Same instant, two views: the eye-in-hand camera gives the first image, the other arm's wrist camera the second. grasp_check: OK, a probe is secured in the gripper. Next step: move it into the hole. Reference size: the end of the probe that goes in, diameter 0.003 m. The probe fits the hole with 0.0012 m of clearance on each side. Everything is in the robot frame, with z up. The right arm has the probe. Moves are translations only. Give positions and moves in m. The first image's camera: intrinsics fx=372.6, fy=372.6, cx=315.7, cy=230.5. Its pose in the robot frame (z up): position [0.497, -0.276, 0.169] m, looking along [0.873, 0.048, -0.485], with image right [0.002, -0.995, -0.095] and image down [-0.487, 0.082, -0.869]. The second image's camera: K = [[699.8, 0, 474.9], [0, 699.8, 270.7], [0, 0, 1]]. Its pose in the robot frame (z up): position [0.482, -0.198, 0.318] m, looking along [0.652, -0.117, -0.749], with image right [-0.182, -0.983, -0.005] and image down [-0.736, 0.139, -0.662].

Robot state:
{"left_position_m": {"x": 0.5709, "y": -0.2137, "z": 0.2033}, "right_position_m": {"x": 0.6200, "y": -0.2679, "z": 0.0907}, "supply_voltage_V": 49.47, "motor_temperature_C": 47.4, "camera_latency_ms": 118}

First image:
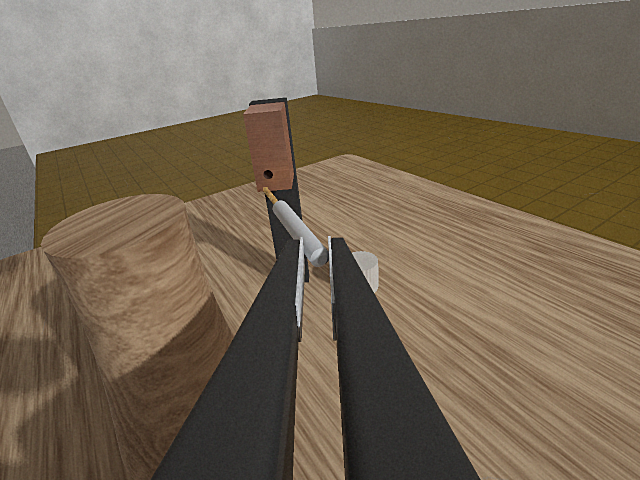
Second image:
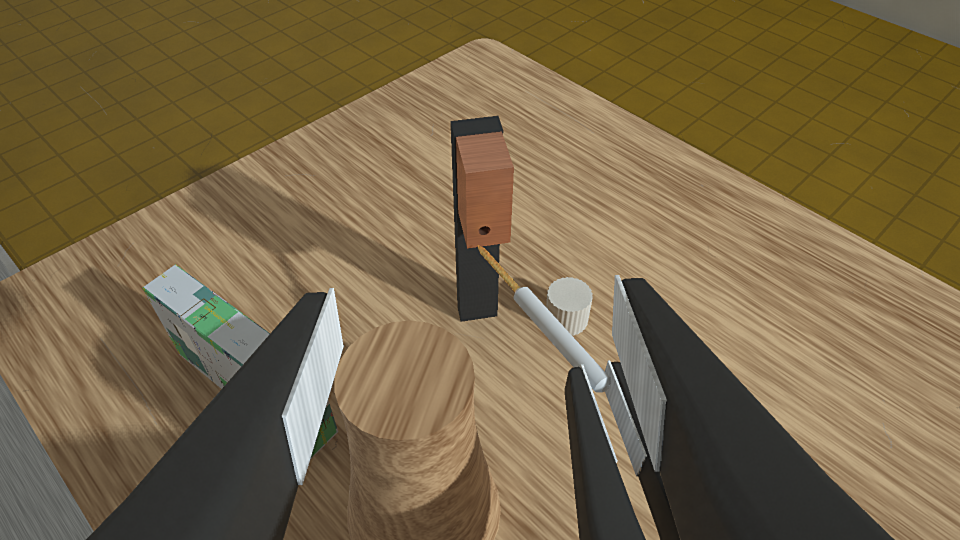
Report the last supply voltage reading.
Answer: 49.47 V
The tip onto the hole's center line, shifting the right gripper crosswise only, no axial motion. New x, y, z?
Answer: {"x": 0.6200, "y": -0.2714, "z": 0.0972}
